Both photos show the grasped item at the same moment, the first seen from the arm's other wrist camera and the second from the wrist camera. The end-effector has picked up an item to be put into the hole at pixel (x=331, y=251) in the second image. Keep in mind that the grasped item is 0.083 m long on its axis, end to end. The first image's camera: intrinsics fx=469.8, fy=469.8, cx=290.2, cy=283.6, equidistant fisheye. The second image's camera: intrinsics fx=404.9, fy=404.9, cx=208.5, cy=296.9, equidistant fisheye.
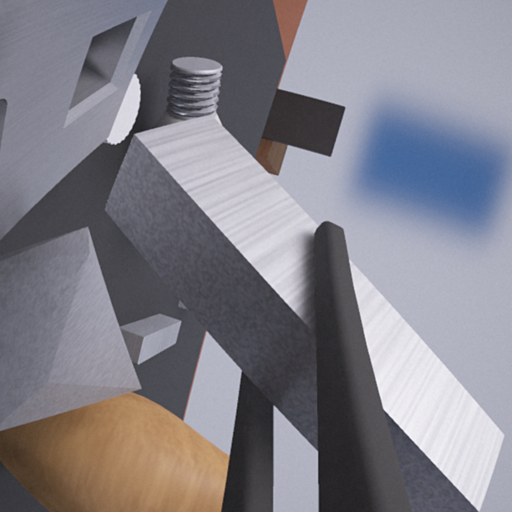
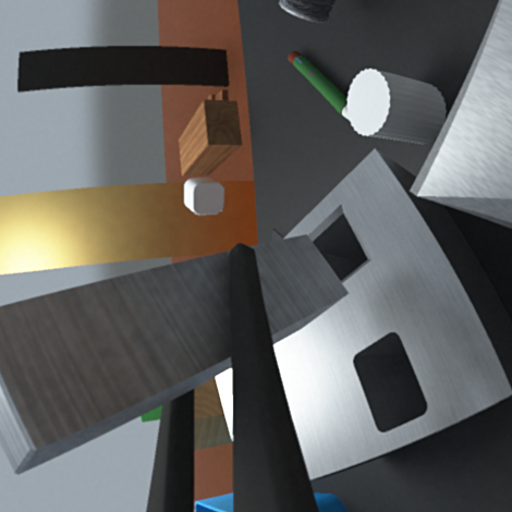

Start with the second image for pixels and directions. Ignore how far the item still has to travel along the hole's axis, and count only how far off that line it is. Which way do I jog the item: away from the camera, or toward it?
away
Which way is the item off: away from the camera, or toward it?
toward
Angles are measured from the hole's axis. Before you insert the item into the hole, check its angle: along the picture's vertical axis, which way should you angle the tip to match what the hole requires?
Down
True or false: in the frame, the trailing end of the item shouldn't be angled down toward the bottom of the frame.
True
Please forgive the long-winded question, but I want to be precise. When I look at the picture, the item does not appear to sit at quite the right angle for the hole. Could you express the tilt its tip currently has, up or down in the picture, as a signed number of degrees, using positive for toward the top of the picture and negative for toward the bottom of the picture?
+15°
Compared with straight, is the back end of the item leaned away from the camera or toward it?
Toward the camera
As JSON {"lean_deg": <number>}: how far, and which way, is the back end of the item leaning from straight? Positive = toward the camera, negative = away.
{"lean_deg": 16}
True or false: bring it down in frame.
False
